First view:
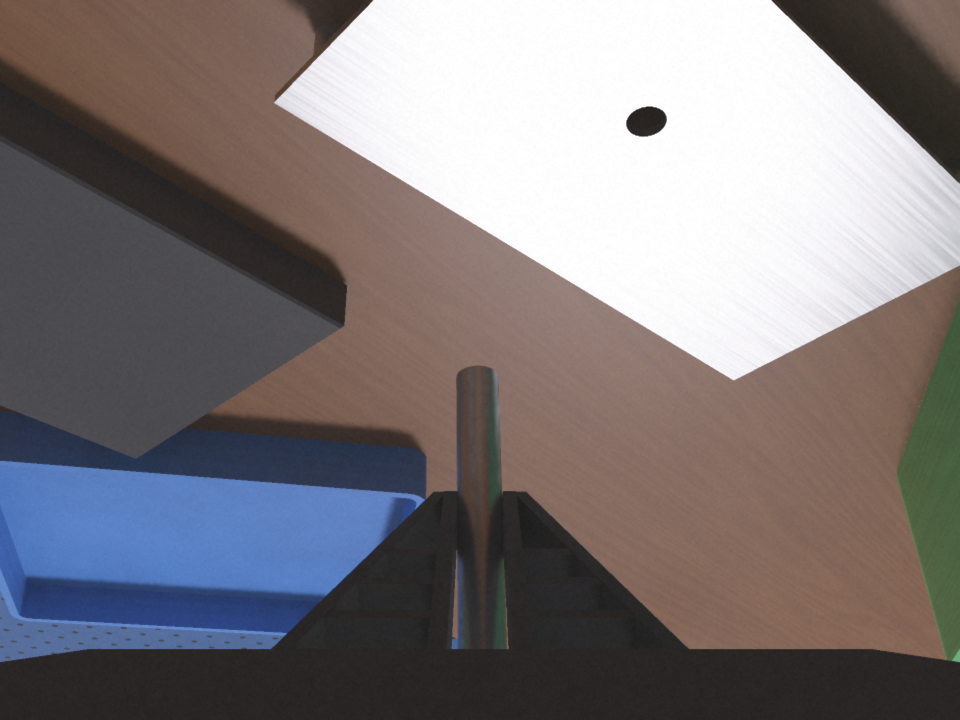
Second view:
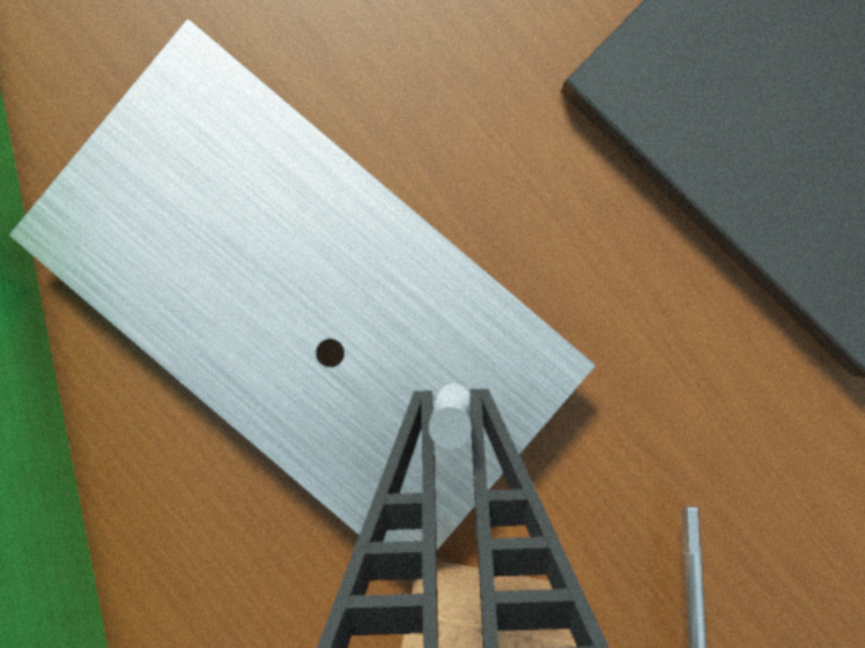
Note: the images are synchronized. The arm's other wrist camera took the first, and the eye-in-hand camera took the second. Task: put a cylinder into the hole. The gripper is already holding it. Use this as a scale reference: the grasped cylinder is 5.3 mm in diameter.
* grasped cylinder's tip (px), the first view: [477, 377]
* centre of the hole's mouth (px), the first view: [646, 121]
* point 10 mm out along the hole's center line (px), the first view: [653, 167]
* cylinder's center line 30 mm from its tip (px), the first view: [481, 608]
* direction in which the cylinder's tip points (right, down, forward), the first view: [-0.02, -0.82, 0.57]
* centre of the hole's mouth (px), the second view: [330, 353]
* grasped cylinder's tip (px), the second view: [453, 400]
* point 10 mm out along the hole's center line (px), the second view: [323, 355]
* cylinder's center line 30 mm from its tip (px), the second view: [450, 421]
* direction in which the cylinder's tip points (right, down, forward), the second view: [0.03, -0.01, 1.00]
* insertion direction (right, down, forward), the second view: [0.03, -0.01, 1.00]
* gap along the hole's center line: 52.1 mm
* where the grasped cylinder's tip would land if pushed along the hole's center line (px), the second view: [456, 377]
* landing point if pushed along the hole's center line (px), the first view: [472, 92]
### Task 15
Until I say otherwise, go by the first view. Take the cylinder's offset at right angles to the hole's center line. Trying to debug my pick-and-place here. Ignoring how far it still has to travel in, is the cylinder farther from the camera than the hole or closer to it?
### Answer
Closer
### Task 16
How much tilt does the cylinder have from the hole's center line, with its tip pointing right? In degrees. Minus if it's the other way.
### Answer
0
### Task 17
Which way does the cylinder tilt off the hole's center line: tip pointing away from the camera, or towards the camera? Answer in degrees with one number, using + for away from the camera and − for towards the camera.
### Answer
0
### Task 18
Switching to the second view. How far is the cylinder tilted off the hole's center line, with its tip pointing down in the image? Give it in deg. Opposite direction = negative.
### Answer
0
